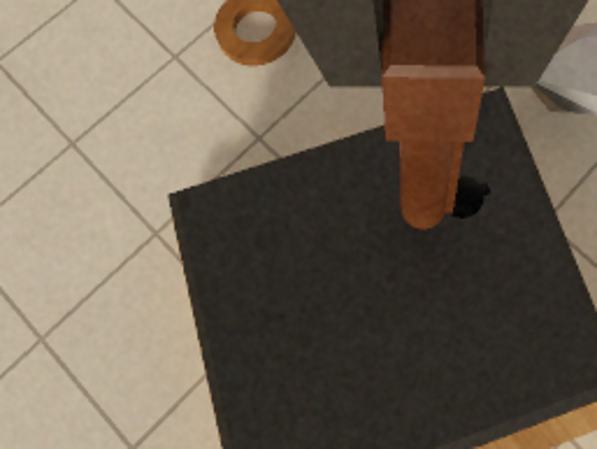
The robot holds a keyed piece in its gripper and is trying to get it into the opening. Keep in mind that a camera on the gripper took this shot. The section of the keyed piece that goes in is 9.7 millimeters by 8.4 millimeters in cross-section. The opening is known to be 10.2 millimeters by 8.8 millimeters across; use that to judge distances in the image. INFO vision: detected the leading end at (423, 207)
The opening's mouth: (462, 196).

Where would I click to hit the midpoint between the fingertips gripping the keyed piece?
(431, 54)
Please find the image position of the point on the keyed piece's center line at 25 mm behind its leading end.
(425, 164)
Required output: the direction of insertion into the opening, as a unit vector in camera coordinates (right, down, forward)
[0.00, 0.45, 0.89]
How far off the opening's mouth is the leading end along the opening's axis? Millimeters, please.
7 mm
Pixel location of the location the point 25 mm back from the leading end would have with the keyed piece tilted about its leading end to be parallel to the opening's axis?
(422, 165)
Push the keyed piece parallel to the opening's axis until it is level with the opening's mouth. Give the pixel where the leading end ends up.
(423, 218)
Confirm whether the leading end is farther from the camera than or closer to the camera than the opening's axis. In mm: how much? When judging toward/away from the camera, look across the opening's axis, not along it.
5 mm closer
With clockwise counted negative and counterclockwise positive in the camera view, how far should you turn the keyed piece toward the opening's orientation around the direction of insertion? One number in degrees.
+19°
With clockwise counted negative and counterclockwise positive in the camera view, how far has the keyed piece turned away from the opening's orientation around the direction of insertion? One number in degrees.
-19°
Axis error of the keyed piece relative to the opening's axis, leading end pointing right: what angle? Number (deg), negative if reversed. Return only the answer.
-1
